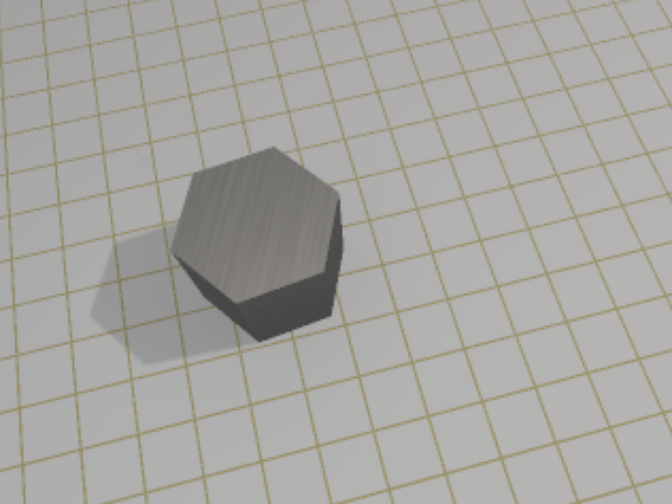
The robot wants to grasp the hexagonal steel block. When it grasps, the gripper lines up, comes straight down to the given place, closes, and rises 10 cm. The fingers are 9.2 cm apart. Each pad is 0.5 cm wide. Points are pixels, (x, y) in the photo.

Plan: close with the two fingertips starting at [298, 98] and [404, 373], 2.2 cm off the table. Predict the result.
It slips out as the fingers close.
